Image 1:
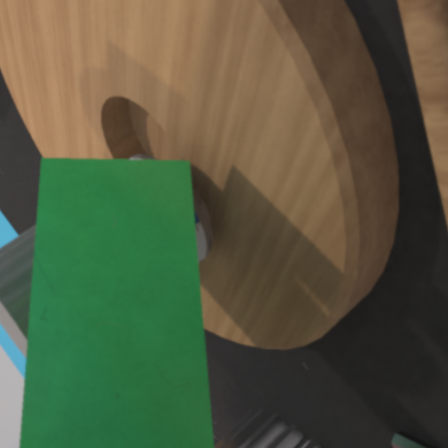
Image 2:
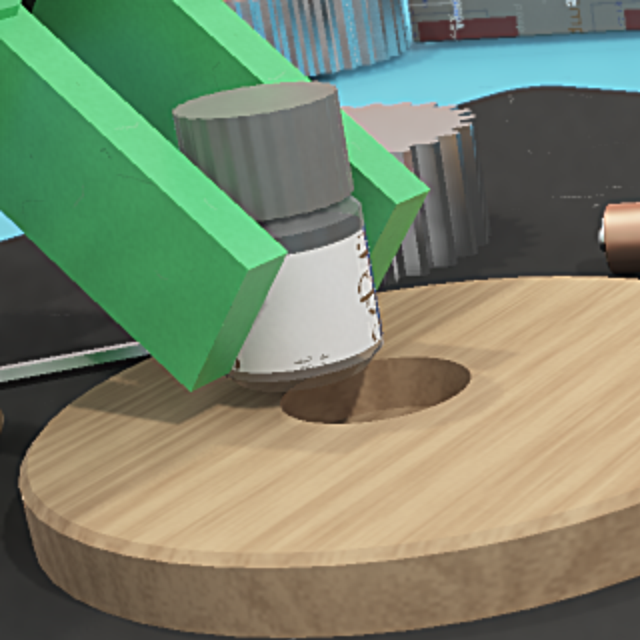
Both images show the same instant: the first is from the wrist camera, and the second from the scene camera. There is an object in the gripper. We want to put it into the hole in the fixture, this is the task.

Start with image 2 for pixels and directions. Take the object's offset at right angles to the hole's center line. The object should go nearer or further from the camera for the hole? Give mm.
Nearer, 6.7 mm.
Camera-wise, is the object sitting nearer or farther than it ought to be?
farther
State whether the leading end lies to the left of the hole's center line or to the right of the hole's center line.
left
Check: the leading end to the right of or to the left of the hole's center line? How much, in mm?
8.1 mm left
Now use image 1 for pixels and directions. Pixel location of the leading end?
[176, 201]
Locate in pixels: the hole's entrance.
[142, 156]
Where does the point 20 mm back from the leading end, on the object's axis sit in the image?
[79, 271]
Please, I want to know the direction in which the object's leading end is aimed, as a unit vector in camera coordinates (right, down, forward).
[0.77, -0.53, 0.34]
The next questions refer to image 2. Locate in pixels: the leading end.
[304, 368]
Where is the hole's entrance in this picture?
[375, 389]
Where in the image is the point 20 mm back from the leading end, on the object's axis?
[275, 209]
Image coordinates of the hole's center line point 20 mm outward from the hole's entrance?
[348, 227]
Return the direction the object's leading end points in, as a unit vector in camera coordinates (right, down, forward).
[0.11, 0.92, 0.37]
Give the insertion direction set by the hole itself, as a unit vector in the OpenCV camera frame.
[0.11, 0.92, 0.37]
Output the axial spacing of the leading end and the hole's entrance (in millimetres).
1.8
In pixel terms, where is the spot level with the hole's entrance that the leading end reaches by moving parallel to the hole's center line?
[306, 383]
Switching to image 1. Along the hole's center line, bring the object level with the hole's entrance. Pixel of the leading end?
[184, 195]
